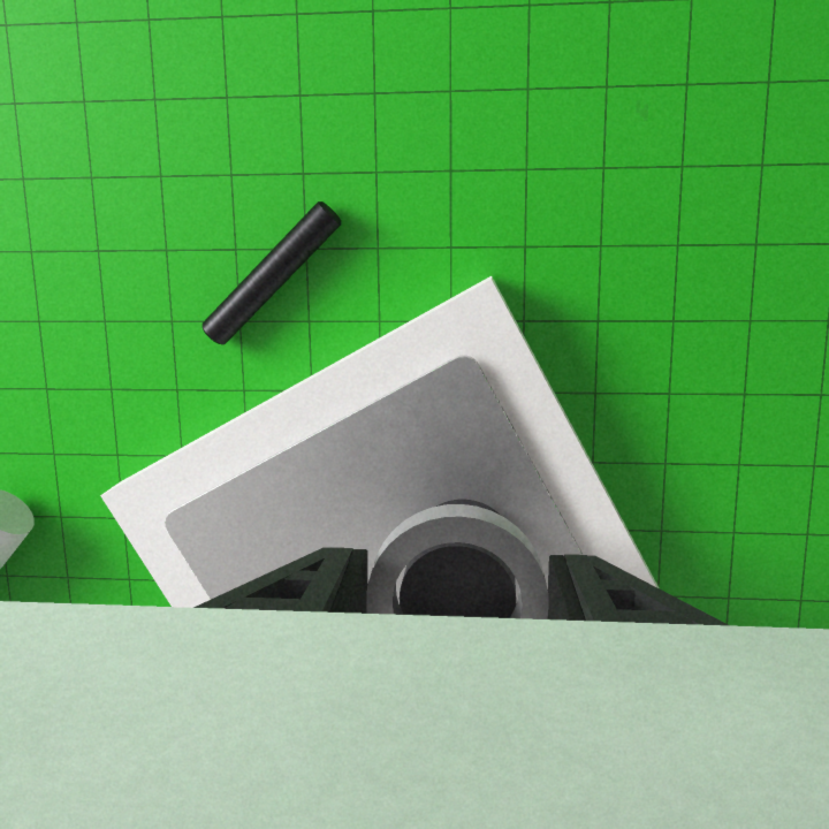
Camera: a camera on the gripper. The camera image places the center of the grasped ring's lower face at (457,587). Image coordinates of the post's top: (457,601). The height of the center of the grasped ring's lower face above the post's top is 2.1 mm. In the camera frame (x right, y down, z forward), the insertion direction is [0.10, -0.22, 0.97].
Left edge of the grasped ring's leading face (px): (371,577)
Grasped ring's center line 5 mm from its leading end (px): (457,599)
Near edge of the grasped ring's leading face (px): (466,504)
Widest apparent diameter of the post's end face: 117 px
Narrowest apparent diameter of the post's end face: 107 px
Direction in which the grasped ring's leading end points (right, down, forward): [0.06, -0.18, 0.98]
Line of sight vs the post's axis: 26°
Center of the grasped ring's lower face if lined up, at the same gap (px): (456,606)
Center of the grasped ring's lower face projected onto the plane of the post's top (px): (457,581)

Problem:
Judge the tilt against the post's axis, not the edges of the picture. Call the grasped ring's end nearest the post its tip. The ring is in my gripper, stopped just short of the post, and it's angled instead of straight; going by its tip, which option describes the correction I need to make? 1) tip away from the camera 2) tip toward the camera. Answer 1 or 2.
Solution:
2

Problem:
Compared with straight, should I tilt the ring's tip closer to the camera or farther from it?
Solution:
Closer to the camera.

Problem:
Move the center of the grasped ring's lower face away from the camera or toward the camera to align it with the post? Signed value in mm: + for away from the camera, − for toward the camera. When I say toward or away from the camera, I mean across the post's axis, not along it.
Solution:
3.5
